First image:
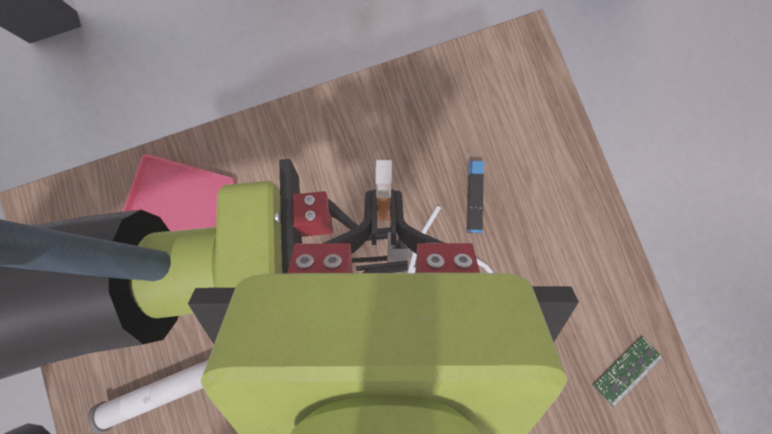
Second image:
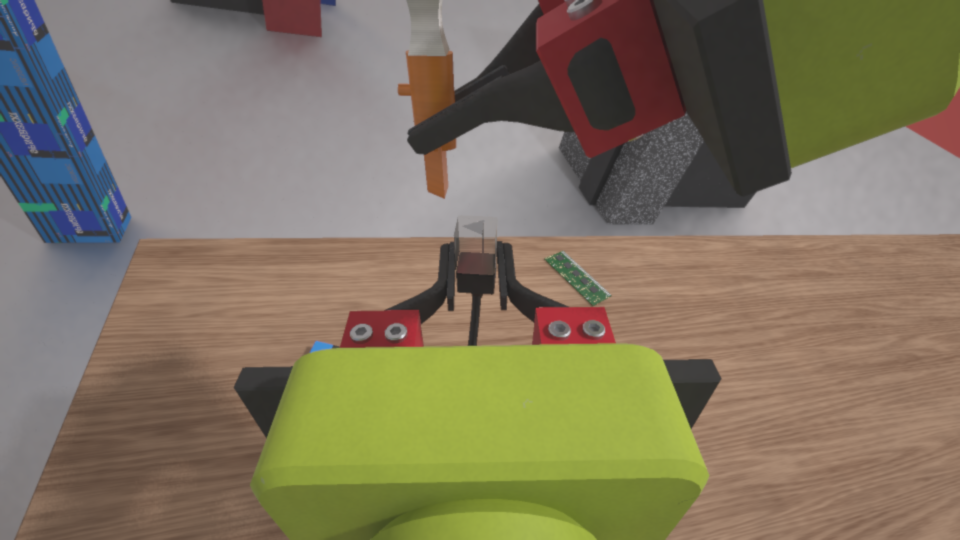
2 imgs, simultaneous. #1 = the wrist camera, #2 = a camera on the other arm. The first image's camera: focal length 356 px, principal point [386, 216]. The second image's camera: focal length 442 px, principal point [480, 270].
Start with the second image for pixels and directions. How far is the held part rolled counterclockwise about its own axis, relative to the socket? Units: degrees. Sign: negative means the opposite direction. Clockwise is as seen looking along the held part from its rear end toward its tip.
-1
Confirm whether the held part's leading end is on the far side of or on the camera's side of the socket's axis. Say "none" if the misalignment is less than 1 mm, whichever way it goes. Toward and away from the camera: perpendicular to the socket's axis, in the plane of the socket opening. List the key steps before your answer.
The second image: tip at [440, 192], socket at [476, 226]
The first image: tip at [383, 217], socket at [399, 244]
Let g be the gap along the axis, d the offset away from the second image's camera, and s the offset to the right in the second image
s ≈ -9.7 mm
In the second image it looks 9.2 mm out along the axis: 0.8 g + 0.6 d + 0.03 s = 9.2
In the first image it looks -9.2 mm across the axis (right is positive): 0.94 d + 0.35 s = -9.2
Solving: g = 16.5 mm, d = -6.2 mm
=> camera's side
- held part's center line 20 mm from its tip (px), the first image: [383, 201]
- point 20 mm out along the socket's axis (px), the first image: [401, 233]
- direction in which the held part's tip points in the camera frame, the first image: [-0.01, 0.30, 0.95]
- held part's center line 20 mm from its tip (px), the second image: [434, 120]
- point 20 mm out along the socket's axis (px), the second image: [475, 167]
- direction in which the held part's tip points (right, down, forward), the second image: [0.01, 0.74, 0.67]
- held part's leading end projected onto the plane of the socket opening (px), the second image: [444, 241]
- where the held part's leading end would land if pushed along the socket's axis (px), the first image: [383, 227]
